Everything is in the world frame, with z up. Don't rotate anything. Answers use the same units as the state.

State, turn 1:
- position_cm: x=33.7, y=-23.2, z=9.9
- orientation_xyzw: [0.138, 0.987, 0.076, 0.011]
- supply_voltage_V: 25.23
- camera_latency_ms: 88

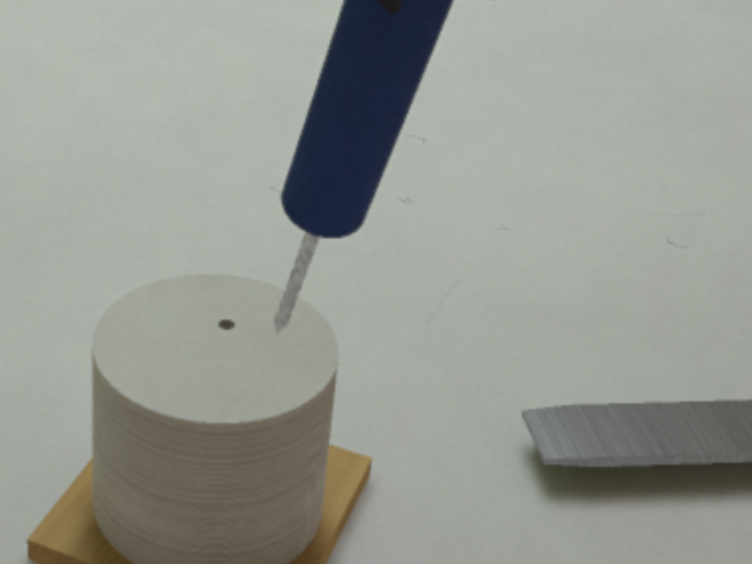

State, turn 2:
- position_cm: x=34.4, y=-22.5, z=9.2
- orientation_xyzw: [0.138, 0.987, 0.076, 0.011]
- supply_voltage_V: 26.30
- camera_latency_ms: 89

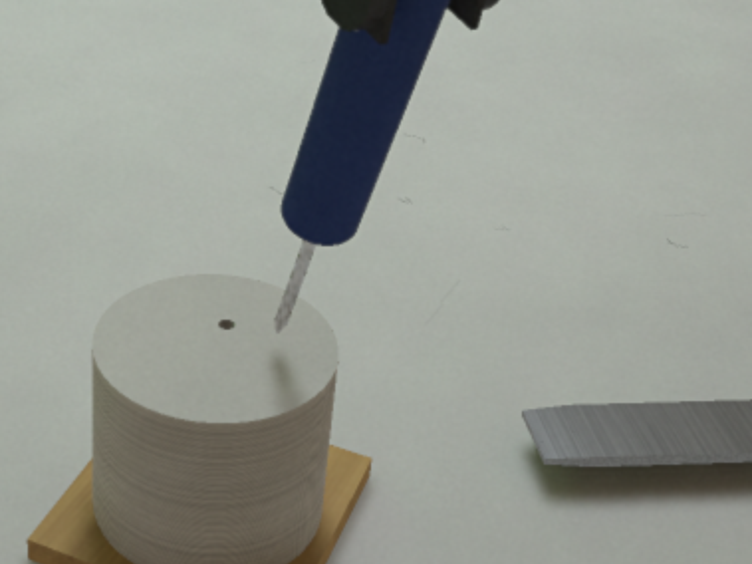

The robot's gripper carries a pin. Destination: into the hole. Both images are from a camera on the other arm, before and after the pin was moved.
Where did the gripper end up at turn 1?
x=33.7, y=-23.2, z=9.9
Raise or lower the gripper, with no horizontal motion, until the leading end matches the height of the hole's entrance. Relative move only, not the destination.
x=0.0, y=0.0, z=-0.2
